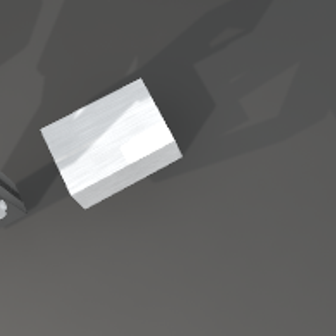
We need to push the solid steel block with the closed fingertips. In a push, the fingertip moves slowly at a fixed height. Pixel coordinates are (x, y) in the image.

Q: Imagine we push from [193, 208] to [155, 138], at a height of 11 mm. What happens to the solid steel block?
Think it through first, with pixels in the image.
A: In the image, it goes mostly up.
The center of mass is at [113, 143].
The push's line passes right of the center of mass.
Pushing up, right of the center of mass, turns it counterclockwise.
Answer: It slides, and turns counterclockwise by about 25° (seen from above).
